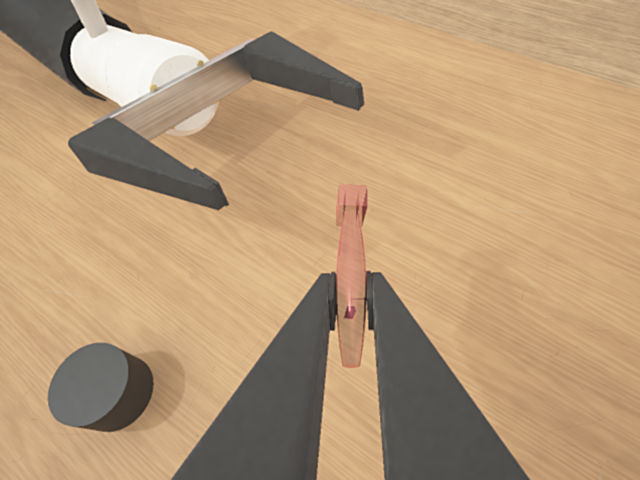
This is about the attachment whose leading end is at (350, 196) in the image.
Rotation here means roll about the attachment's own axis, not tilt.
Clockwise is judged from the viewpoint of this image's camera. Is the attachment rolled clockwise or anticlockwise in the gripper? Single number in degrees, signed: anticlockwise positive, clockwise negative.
-7.2
